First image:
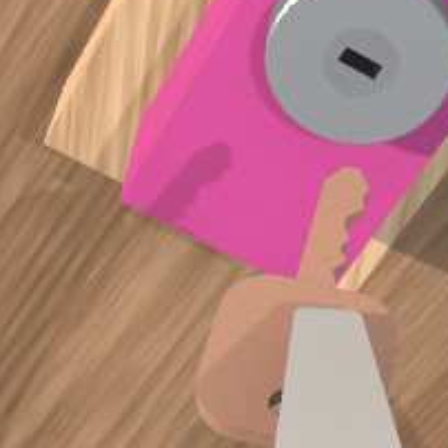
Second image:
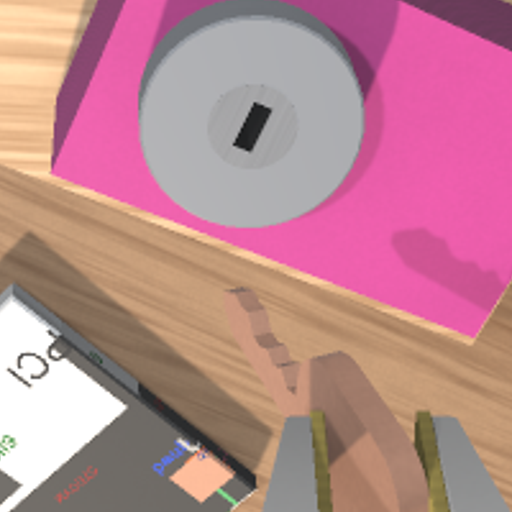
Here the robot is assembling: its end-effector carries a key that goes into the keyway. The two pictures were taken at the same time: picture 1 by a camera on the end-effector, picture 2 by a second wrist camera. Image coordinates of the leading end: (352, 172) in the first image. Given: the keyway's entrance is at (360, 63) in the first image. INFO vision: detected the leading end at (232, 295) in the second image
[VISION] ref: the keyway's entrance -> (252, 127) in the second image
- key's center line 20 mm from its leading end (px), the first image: (318, 291)
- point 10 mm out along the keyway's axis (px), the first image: (359, 93)
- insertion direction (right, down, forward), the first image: [0.04, -0.56, 0.83]
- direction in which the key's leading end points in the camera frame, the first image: [0.23, -0.77, 0.59]
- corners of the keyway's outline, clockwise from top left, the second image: (254, 101), (273, 109), (251, 152), (232, 145)
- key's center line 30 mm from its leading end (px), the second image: (350, 478)
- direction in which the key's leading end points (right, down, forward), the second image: [-0.39, -0.64, 0.66]
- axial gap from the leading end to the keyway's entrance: 42.6 mm
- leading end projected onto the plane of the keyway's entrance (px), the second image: (211, 138)
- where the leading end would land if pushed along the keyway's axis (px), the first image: (355, 30)
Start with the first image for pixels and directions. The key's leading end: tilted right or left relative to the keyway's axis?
right
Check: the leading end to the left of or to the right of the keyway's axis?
left
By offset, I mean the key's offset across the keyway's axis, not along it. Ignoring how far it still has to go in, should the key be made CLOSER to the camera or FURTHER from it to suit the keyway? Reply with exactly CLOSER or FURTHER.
FURTHER
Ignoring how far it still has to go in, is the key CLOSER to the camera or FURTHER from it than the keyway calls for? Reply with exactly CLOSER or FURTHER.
CLOSER
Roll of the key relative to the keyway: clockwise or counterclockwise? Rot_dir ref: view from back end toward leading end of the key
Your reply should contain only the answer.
counterclockwise
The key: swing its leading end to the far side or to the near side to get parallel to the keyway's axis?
far side
